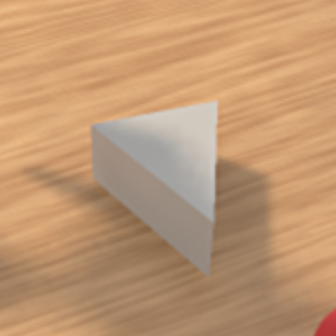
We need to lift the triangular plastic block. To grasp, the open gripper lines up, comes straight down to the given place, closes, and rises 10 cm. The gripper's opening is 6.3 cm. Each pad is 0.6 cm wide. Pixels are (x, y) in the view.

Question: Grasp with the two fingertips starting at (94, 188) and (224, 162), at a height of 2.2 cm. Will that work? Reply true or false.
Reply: true
